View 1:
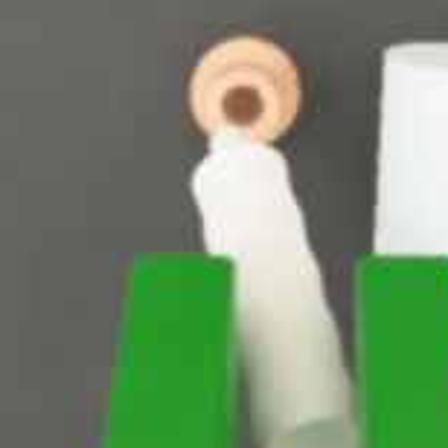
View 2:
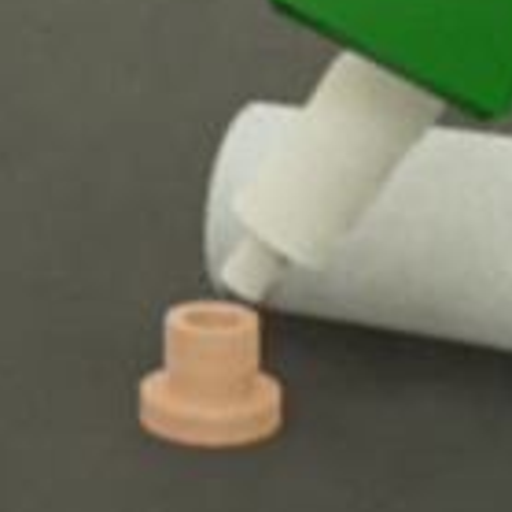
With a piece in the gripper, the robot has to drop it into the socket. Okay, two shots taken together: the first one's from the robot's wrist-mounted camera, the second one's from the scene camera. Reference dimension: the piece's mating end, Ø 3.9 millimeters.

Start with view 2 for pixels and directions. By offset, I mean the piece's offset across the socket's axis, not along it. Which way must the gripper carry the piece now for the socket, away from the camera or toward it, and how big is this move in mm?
Away from the camera, 2.0 mm.
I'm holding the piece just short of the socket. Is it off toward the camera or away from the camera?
It's off toward the camera.
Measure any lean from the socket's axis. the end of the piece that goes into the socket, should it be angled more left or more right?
right
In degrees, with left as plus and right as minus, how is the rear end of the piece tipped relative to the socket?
-34°
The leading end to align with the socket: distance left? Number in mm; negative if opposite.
2.0
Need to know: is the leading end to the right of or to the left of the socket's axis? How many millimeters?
right, 2.0 mm
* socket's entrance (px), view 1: [243, 106]
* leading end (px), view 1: [229, 139]
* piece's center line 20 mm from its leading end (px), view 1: [273, 298]
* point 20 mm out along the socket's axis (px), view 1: [234, 154]
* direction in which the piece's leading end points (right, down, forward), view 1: [-0.23, -0.55, 0.80]
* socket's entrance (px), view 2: [212, 318]
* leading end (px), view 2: [238, 286]
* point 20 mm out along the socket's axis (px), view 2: [218, 79]
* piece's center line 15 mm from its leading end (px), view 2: [350, 137]
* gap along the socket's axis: 3.5 mm
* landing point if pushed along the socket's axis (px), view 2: [237, 327]
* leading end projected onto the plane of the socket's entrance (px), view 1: [230, 131]
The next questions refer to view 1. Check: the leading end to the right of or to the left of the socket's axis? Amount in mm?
left, 1.3 mm
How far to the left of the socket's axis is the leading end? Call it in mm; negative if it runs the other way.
1.3
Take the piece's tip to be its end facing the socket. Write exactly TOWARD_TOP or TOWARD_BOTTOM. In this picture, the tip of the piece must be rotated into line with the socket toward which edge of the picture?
TOWARD_BOTTOM
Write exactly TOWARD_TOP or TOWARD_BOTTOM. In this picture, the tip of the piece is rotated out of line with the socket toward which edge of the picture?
TOWARD_TOP
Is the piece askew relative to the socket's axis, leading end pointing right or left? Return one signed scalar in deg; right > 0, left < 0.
-14
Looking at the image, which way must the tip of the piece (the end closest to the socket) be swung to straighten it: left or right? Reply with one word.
right
